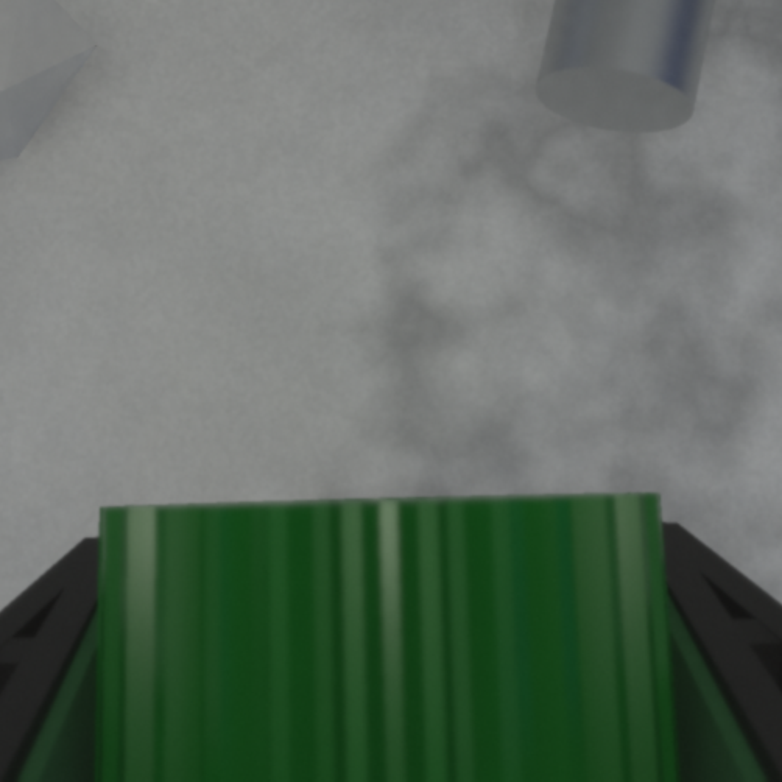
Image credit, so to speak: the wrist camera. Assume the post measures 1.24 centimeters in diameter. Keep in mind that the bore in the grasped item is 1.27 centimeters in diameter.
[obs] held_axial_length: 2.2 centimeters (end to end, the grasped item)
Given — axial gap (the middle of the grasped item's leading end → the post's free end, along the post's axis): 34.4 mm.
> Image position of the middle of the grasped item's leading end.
[379, 499]
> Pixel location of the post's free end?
[612, 101]
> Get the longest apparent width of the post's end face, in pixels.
159 px
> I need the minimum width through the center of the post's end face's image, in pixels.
62 px
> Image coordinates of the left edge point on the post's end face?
[535, 87]
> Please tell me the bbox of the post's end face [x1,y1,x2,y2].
[535, 67, 692, 132]
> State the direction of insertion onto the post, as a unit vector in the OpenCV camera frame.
[0.23, -0.96, 0.14]
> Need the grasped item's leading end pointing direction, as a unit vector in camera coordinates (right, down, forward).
[-0.03, -0.99, 0.16]
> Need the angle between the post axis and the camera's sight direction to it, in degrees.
67.6 degrees
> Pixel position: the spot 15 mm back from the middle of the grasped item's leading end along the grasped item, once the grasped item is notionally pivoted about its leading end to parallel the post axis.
[334, 697]
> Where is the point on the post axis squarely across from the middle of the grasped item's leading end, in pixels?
[522, 534]
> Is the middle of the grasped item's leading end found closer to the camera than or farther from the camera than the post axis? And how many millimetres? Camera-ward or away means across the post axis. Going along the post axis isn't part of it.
Farther, 1 mm
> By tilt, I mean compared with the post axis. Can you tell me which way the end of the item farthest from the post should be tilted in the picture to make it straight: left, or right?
Left
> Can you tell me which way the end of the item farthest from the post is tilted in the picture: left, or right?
Right
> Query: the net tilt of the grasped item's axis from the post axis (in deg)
14.6 degrees
